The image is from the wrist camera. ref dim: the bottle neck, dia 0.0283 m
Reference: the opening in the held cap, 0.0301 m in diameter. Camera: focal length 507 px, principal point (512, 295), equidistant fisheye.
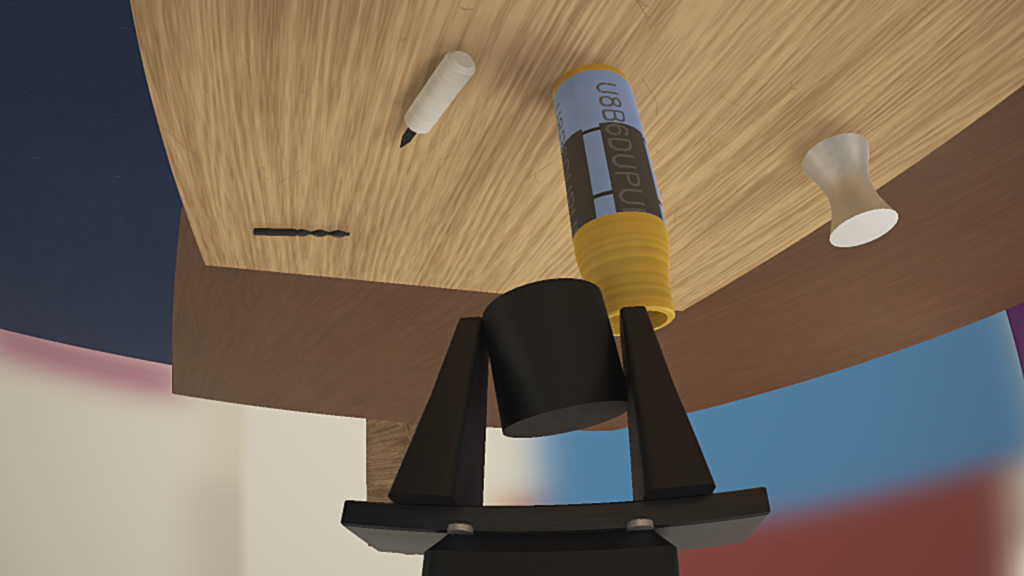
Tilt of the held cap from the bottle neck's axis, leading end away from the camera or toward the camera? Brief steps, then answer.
Leading end at (542, 307)
30 mm back along its center line: (566, 414)
If it were straight, that would be at (551, 417)
The difference has a component of 0.8 px toward the camera
At about 0.68 px/mm, that's 0.8 / 0.68 = 1.2 mm
Its rear end leans asin(1.2 / 30) = 2° that way, so its leading end points away from the camera
Final answer: Away

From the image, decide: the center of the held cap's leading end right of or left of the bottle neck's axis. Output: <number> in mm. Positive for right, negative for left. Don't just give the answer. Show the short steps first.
Leading end at (542, 307), bottle neck at (633, 323)
Gap along the axis ≈ 3.4 mm
Pushed straight on, it lands at (541, 296)
Its miss has a component of 87.6 px left
Scale that way ≈ 3.3 px/mm
Offset = 87.6 / 3.3 = 26.5 mm
Final answer: -26.5

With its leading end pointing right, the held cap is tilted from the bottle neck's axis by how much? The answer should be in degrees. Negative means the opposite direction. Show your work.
Leading end at (542, 307)
30 mm back along its center line: (566, 414)
If it were straight, that would be at (551, 417)
The difference has a component of 15.4 px right
At about 3.96 px/mm, that's 15.4 / 3.96 = 3.9 mm
Its rear end leans asin(3.9 / 30) = 7° that way, so its leading end points left
Final answer: -7

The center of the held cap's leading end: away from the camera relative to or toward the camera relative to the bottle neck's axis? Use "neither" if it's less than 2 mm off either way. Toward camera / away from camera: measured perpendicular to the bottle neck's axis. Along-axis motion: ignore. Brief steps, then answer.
Leading end at (542, 307), bottle neck at (633, 323)
Gap along the axis ≈ 3.4 mm
Pushed straight on, it lands at (541, 296)
Its miss has a component of 37.9 px toward the camera
Scale that way ≈ 1.13 px/mm
Offset = 37.9 / 1.13 = 33.5 mm
Final answer: Toward

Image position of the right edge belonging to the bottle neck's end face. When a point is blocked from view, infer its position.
(673, 318)

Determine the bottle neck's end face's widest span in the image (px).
81 px

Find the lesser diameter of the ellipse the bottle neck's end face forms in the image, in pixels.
25 px

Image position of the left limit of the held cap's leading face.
(484, 322)

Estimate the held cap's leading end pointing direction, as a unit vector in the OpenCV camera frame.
[-0.18, -0.88, 0.44]

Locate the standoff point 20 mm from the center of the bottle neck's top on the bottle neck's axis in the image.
(641, 381)
